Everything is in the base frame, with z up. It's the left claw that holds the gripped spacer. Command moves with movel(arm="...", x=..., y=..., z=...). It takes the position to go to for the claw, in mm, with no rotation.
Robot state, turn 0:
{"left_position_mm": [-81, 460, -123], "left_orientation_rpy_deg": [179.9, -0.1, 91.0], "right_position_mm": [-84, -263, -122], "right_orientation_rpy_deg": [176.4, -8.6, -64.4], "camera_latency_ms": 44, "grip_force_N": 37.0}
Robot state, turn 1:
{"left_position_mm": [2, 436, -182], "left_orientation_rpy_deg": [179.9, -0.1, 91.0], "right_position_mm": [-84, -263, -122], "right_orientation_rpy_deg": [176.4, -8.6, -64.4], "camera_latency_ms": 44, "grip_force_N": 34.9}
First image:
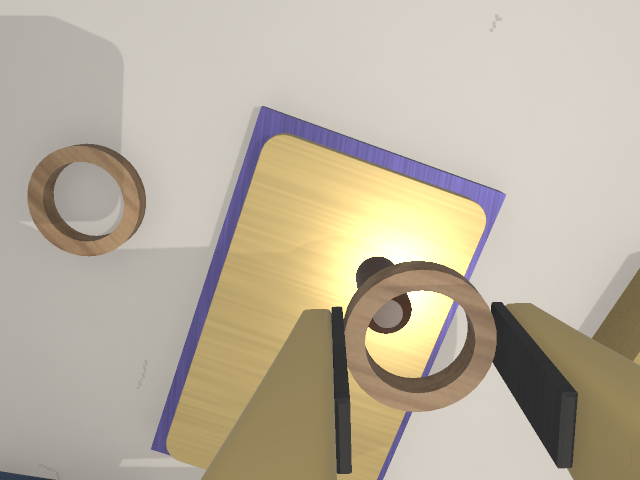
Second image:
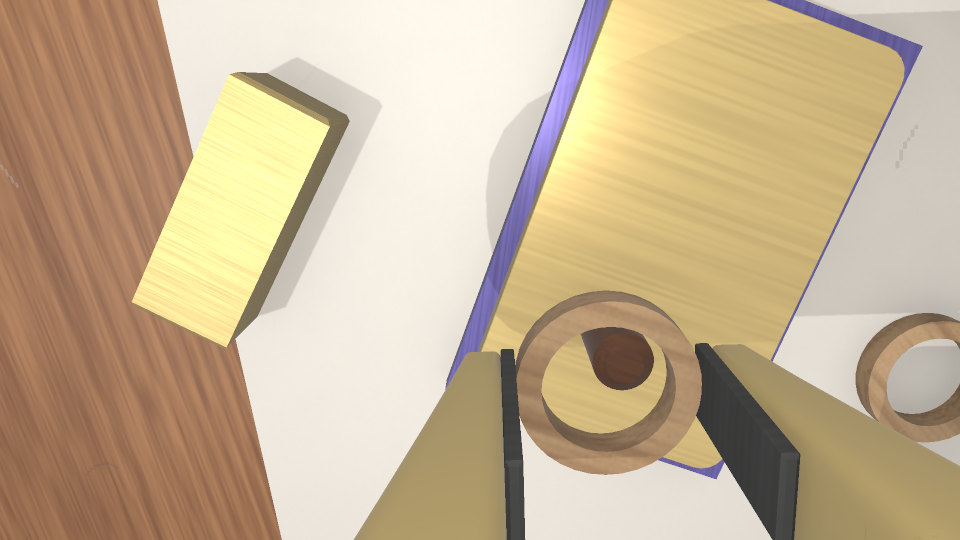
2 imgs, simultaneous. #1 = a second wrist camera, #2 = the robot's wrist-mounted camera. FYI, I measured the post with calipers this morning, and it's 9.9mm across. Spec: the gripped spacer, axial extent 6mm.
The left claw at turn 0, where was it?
[-81, 460, -123]

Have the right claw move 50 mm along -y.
movel(arm="right", x=-84, y=-313, z=-122)

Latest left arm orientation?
[179.9, -0.1, 91.0]
